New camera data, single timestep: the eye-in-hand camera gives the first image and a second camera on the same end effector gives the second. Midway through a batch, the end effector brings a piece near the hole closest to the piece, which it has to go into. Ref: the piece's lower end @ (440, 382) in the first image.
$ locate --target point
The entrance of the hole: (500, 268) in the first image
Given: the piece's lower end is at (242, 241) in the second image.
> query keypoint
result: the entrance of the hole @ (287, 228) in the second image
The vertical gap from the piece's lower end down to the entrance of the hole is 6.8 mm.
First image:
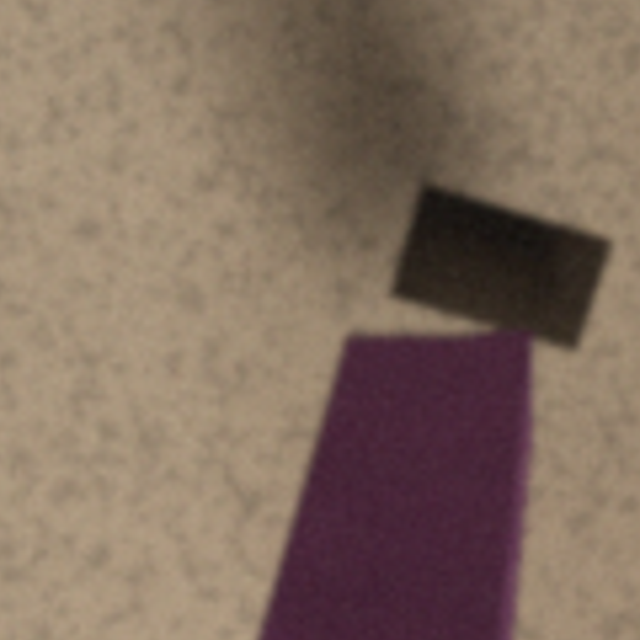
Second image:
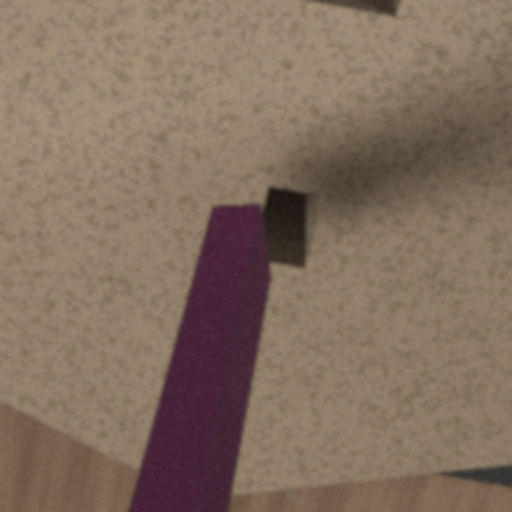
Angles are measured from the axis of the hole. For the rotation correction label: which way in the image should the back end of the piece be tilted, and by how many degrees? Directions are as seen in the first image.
Right, 5°

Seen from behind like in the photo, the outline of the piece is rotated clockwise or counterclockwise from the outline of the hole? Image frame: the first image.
counterclockwise

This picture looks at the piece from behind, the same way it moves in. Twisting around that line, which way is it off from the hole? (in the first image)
Counterclockwise.

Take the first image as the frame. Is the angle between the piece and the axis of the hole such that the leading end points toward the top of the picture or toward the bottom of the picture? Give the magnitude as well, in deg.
up, 4°

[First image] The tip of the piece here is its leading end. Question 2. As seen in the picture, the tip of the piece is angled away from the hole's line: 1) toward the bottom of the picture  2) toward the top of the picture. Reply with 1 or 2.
2

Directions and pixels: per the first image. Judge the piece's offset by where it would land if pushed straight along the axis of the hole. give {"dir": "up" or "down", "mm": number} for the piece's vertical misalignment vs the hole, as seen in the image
{"dir": "down", "mm": 5}
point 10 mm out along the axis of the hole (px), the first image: (508, 309)
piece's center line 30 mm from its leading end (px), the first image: (400, 597)
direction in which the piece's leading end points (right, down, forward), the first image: [0.01, -0.33, 0.94]
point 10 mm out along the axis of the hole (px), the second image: (286, 281)
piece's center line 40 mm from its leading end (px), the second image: (186, 487)
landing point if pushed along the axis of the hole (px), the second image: (244, 207)
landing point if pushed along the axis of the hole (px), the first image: (437, 352)
